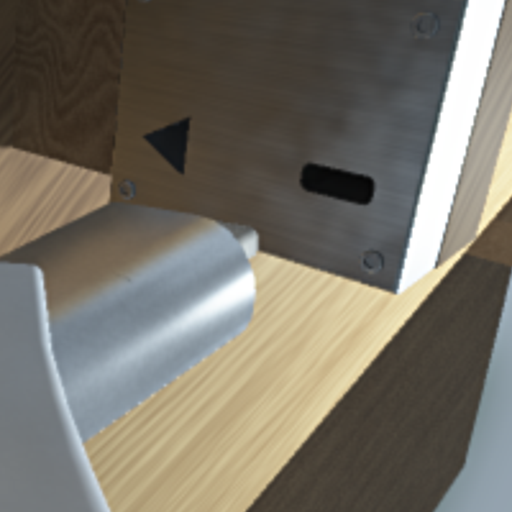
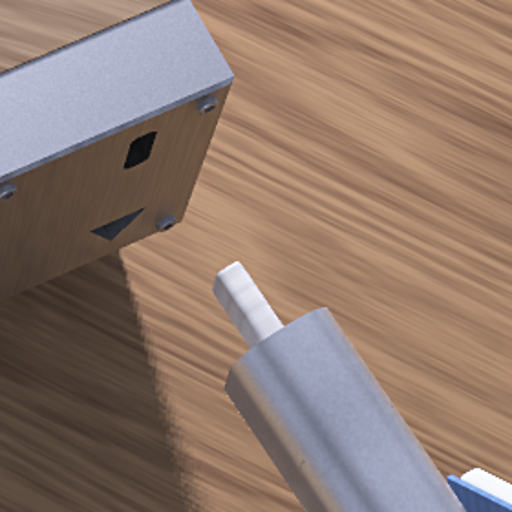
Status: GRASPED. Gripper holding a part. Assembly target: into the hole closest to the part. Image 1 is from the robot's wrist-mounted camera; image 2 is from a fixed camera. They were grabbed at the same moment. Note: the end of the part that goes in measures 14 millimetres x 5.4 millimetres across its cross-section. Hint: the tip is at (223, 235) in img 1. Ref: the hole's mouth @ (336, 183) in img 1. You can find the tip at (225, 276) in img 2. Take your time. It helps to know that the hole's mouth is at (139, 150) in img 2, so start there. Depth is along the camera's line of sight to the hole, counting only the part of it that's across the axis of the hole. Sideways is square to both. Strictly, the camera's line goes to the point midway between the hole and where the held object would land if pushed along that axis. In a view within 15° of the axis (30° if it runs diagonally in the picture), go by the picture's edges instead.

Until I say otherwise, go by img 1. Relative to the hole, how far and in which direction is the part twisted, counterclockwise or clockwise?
It's twisted 8° counterclockwise.
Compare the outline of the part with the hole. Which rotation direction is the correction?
Clockwise
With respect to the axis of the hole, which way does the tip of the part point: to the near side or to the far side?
near side
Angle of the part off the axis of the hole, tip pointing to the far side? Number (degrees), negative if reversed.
-6
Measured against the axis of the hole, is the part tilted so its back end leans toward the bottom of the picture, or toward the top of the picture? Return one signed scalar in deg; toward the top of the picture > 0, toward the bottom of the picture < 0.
-2
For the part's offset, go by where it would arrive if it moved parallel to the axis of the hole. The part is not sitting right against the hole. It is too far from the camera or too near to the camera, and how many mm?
Too far from the camera, by 8 mm.
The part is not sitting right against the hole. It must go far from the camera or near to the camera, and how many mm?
Near to the camera, by 8 mm.
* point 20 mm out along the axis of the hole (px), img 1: (285, 210)
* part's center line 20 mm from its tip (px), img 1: (152, 277)
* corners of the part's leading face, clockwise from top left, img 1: (191, 216), (256, 227), (257, 255), (193, 243)
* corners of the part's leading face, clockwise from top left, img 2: (216, 273), (239, 259), (234, 278), (211, 291)
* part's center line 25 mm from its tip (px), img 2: (299, 384)
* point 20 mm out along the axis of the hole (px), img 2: (189, 238)
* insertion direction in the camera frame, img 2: [-0.43, -0.83, 0.35]
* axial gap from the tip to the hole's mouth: 28 mm
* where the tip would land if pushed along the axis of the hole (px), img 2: (156, 156)
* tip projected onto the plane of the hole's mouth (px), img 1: (297, 198)
